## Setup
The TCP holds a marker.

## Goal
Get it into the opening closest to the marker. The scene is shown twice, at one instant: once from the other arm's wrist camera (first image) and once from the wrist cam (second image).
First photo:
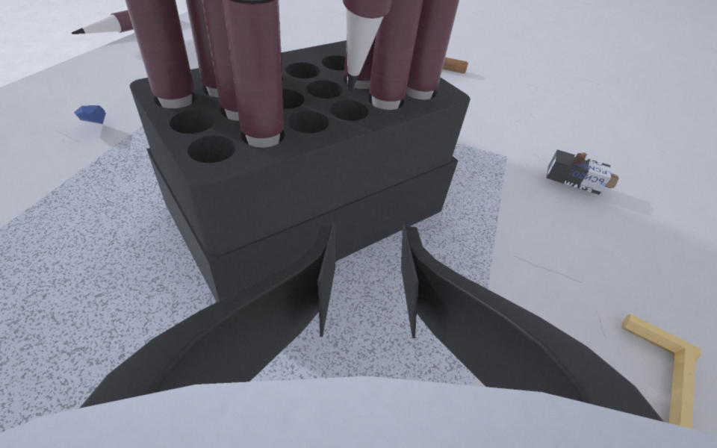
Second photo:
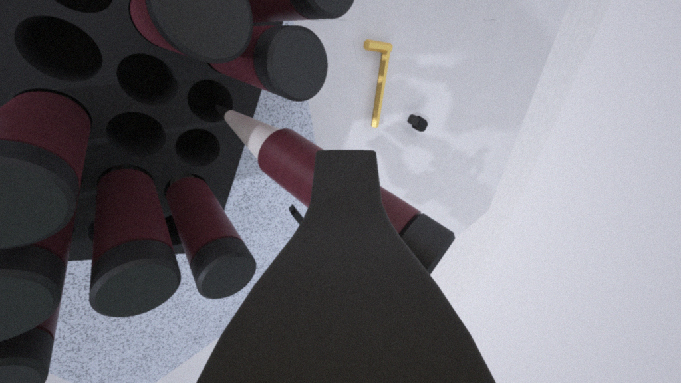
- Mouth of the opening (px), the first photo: (349,110)
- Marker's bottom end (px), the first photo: (350,89)
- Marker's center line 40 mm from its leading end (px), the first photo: (365,8)
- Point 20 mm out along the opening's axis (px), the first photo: (352,69)
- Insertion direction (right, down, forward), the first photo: [-0.09, 0.69, 0.72]
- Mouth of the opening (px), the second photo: (211,101)
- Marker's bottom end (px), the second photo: (217,106)
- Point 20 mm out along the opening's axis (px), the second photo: (224,111)
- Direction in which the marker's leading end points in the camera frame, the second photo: [-0.74, -0.52, 0.43]
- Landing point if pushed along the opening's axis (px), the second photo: (210,102)
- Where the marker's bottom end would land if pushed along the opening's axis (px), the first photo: (348,110)
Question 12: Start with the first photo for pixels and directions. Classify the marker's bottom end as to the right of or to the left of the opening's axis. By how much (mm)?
Left, 0.3 mm
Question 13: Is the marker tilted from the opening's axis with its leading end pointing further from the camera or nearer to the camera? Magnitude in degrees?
Further, 15.0°
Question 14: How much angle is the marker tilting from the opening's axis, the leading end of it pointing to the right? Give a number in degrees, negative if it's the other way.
-4.5
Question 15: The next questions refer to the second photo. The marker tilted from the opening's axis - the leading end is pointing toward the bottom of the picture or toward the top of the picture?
Up
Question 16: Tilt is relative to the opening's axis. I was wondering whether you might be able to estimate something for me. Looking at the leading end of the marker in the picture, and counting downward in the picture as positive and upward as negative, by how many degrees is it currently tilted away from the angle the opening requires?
-11.7°
